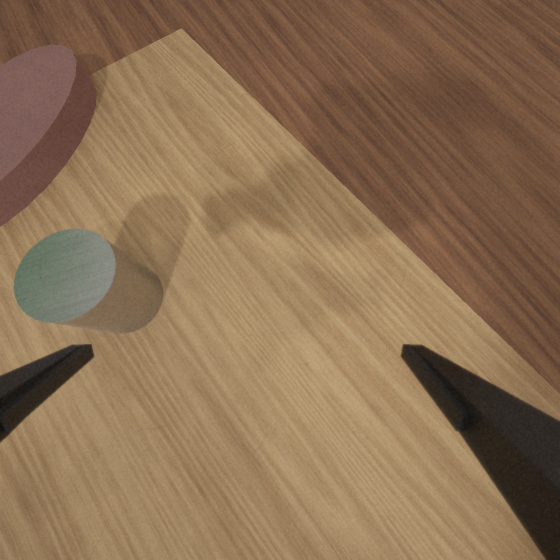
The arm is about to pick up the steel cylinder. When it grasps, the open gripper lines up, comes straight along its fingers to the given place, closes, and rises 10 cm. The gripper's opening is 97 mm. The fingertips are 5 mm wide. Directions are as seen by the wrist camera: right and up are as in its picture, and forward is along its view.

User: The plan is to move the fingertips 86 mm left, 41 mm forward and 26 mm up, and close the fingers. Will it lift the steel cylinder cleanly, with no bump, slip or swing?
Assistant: Yes
